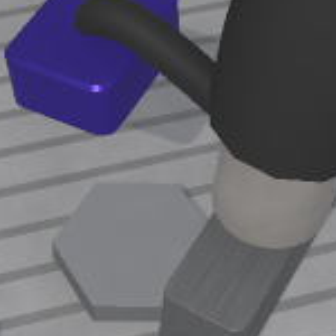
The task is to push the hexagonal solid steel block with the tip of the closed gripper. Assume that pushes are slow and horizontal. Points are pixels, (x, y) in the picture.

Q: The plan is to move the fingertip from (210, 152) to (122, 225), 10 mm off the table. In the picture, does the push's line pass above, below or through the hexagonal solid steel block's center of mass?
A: Above it

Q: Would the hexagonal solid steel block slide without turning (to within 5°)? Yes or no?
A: No
